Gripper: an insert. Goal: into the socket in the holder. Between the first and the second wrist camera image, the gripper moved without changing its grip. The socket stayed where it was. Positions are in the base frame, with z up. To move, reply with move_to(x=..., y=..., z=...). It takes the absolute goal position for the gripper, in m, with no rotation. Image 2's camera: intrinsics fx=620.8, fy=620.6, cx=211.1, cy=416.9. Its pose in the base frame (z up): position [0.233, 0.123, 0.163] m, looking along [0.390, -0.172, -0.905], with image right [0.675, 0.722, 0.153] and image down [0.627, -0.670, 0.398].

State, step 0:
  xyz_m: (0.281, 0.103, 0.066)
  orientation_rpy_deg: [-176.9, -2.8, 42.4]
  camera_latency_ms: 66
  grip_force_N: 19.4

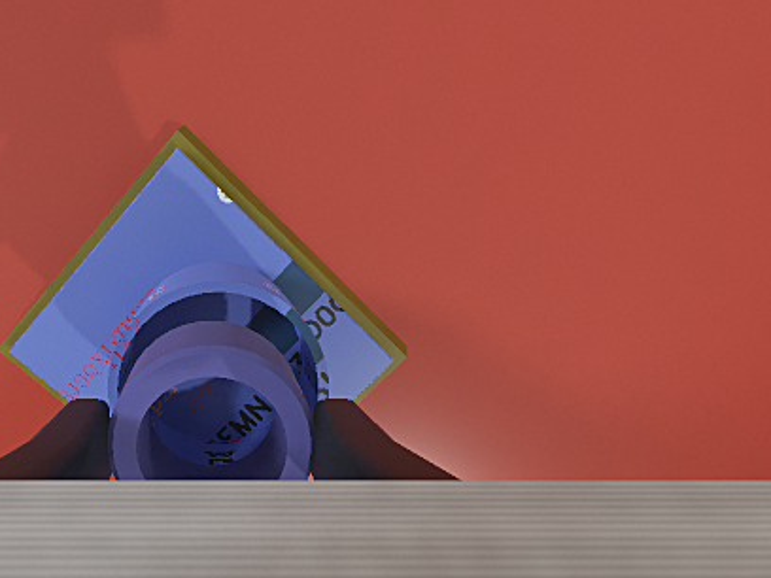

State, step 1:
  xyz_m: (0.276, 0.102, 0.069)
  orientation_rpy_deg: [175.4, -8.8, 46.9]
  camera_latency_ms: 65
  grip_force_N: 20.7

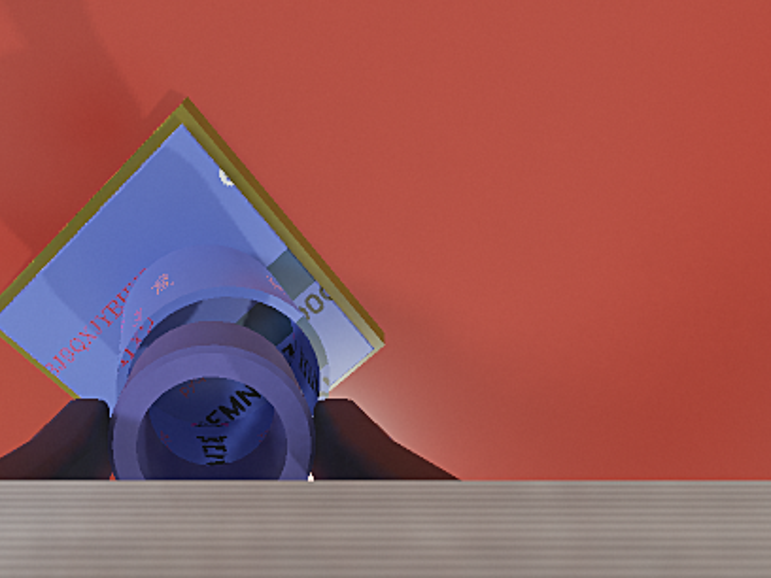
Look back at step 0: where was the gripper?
(0.281, 0.103, 0.066)
